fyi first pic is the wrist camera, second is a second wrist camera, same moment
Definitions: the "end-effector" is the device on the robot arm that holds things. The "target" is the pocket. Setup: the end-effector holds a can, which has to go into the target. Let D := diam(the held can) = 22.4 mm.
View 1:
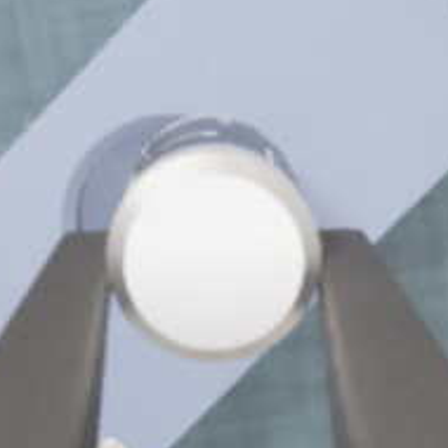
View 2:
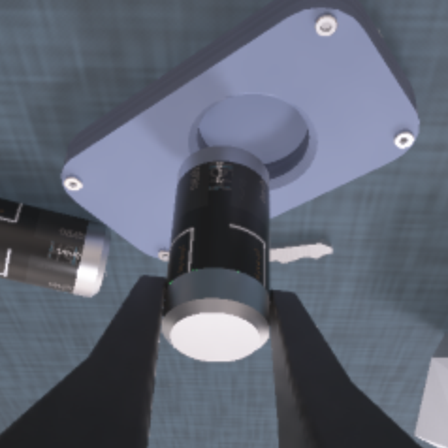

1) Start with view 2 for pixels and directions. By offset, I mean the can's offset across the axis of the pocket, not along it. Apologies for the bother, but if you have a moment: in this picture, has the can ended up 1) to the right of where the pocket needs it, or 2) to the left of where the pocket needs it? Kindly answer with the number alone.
2
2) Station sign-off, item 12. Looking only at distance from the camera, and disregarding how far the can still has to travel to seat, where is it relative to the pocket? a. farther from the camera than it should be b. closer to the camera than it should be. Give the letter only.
a
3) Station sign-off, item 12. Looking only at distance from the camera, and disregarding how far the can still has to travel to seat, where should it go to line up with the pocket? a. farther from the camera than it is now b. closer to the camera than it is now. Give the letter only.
b
